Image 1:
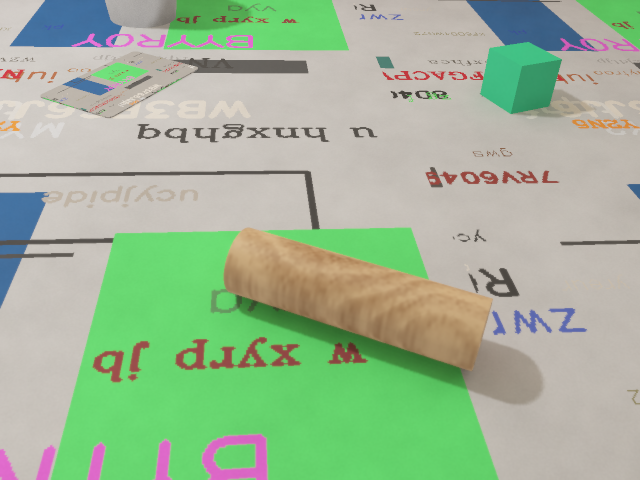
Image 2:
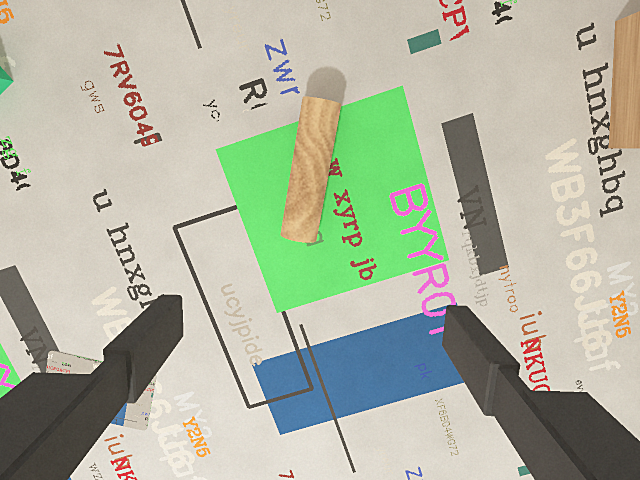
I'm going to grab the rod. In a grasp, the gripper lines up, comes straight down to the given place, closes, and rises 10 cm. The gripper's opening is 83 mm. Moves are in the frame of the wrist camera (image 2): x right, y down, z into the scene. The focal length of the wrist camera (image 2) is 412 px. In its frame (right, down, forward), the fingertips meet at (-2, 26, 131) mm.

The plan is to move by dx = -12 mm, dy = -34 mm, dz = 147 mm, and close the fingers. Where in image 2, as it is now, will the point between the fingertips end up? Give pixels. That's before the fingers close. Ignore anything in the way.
(299, 227)

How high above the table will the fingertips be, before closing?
24 mm

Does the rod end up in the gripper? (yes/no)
no

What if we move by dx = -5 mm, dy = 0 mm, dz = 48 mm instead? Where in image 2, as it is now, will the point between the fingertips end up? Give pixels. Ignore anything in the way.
(305, 299)

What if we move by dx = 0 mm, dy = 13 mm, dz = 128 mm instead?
(316, 301)

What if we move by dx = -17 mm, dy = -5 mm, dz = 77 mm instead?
(283, 281)

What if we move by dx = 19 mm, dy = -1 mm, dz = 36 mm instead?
(361, 301)
